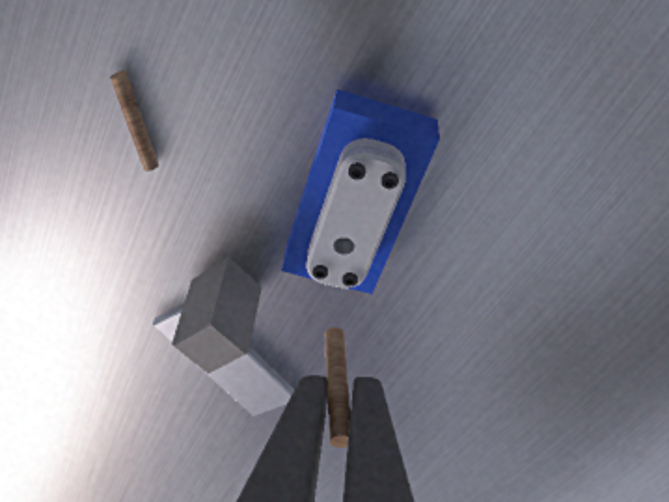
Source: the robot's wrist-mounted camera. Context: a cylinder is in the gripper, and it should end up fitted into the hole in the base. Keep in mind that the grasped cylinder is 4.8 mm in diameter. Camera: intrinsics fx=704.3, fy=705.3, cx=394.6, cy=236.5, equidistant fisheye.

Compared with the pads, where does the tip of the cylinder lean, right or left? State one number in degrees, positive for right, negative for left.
-6

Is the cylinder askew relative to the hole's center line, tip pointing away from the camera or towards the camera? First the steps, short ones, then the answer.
Tip at x=334, y=333
30 mm back along its center line: x=341, y=438
If it were straight, that would be at x=326, y=435
The difference has a component of 3.3 px away from the camera
At about 2.71 px/mm, that's 3.3 / 2.71 = 1.2 mm
Its rear end leans asin(1.2 / 30) = 2° that way, so its tip points towards the camera
Answer: towards

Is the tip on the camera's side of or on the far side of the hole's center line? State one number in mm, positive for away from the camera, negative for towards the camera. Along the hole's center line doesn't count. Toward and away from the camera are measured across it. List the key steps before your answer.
Tip at x=334, y=333, hole at x=343, y=246
Gap along the axis ≈ 35.8 mm
Pushed straight in, it lands at x=342, y=240
Its miss has a component of 5.1 px towards the camera
Scale that way ≈ 2.79 px/mm
Offset = 5.1 / 2.79 = 1.8 mm
Answer: -1.8
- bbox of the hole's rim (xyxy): [333, 237, 354, 254]
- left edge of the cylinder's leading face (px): x=324, y=333
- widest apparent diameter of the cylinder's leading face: 20 px
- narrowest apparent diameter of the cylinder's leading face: 13 px
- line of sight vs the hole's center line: 39°
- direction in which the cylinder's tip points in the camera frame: [-0.10, -0.65, 0.75]
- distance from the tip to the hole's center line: 1.9 mm
